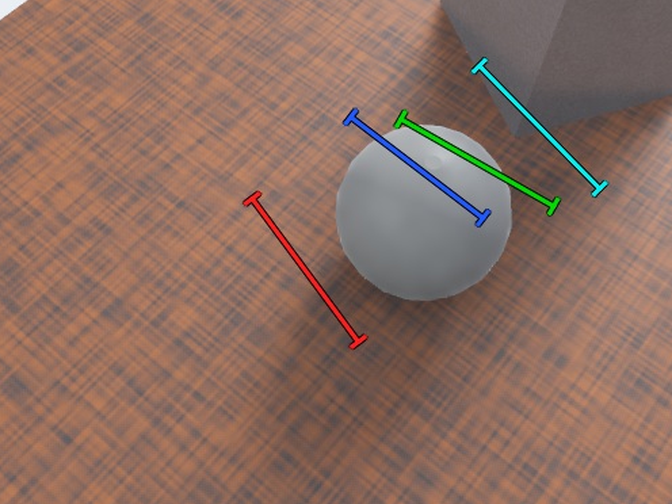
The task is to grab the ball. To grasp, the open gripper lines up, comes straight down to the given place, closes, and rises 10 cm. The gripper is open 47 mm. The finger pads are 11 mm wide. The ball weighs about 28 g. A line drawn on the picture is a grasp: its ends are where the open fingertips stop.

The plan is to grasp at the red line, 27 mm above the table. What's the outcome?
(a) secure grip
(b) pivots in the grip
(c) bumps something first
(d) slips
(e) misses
e
